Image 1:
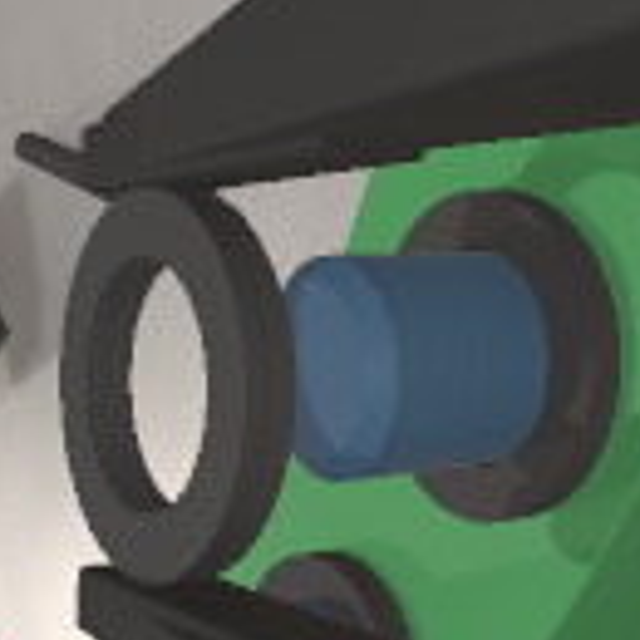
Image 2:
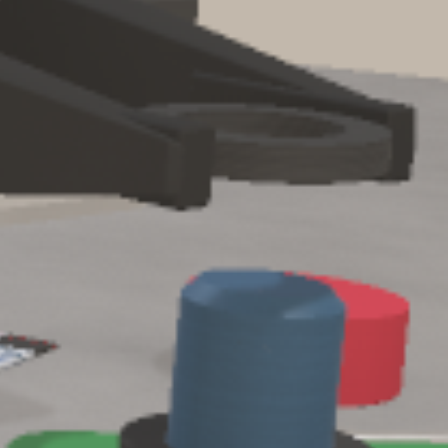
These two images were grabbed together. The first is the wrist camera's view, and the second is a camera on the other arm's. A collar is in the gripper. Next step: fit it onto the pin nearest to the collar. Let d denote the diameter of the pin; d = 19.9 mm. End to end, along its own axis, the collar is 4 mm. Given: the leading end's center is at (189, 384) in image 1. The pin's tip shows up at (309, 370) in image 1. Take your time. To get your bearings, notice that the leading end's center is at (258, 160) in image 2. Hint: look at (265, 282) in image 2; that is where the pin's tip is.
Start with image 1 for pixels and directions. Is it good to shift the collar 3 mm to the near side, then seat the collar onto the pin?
Not yet. That move goes the wrong way. Tilt the collar's rear end 2° toward the bottom of the picture, pivoting on its leading end. Move the collar 3 mm to the far side. Then push it straight on.
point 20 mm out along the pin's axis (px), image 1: (108, 384)
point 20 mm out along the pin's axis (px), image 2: (281, 115)
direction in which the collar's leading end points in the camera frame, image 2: [-0.07, 0.99, 0.11]
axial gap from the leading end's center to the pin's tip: 14 mm
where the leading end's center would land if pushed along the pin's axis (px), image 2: (247, 277)
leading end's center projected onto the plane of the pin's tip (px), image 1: (329, 373)
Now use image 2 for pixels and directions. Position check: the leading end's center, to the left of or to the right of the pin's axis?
left
